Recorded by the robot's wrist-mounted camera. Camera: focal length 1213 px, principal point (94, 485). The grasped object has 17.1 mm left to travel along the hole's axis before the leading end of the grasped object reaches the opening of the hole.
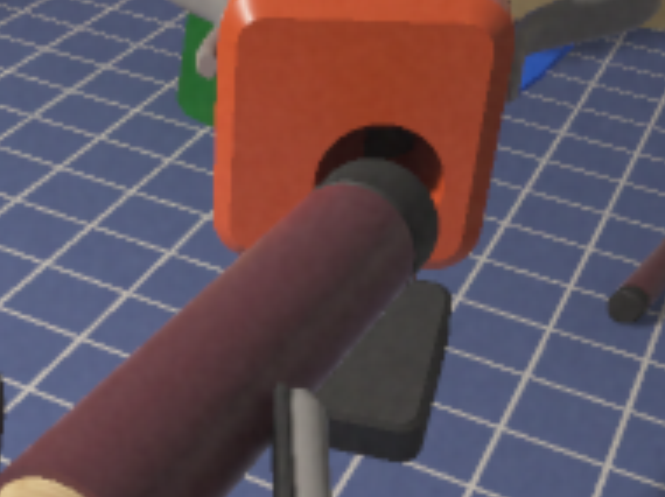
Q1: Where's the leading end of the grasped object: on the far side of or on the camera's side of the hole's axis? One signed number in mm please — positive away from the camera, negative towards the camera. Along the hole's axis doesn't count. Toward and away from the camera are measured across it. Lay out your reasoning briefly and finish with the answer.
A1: Leading end at (378, 218), hole at (378, 185)
Gap along the axis ≈ 17.1 mm
Pushed straight in, it lands at (381, 155)
Its miss has a component of 29.8 px towards the camera
Scale that way ≈ 7.62 px/mm
Offset = 29.8 / 7.62 = 3.9 mm
Final answer: -3.9
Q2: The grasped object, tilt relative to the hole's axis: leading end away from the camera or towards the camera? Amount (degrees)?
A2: away, 3°
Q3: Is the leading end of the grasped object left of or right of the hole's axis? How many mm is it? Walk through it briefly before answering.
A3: Leading end at (378, 218), hole at (378, 185)
Gap along the axis ≈ 17.1 mm
Pushed straight in, it lands at (381, 155)
Its miss has a component of 2.1 px right
Scale that way ≈ 8.28 px/mm
Offset = 2.1 / 8.28 = 0.3 mm
Final answer: right, 0.3 mm
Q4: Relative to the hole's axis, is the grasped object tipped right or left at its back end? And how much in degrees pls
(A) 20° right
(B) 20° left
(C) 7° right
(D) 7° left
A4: B
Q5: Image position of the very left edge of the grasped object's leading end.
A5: (326, 210)
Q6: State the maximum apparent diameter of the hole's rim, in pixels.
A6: 131 px
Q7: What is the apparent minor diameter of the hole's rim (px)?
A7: 117 px
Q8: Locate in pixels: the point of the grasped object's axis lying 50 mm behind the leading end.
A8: (159, 444)
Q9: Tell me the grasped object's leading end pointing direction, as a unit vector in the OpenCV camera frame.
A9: [0.53, -0.53, 0.66]
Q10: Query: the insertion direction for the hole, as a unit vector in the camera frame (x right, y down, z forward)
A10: [0.20, -0.62, 0.76]
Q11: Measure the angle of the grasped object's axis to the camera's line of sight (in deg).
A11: 31°
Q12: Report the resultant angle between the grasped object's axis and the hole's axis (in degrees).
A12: 20°
